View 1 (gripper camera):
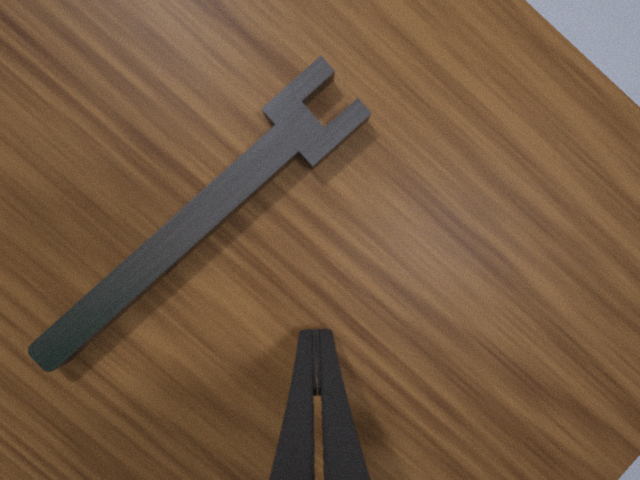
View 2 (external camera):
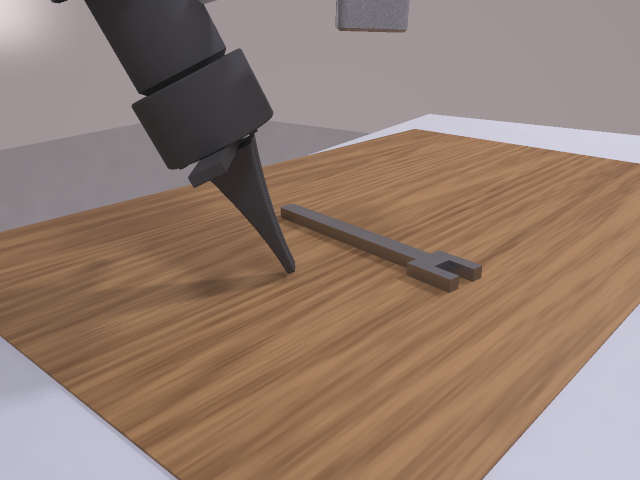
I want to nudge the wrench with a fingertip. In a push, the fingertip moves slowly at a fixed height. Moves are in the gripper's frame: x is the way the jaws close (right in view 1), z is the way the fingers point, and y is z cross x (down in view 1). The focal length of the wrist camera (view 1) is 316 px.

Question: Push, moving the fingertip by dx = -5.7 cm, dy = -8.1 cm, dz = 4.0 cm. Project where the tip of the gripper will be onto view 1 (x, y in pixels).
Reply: [167, 111]

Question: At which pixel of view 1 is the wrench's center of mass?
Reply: [209, 211]

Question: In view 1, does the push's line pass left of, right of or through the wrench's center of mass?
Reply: Right of it

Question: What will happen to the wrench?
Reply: It slides, and turns counterclockwise by about 25° (seen from above).
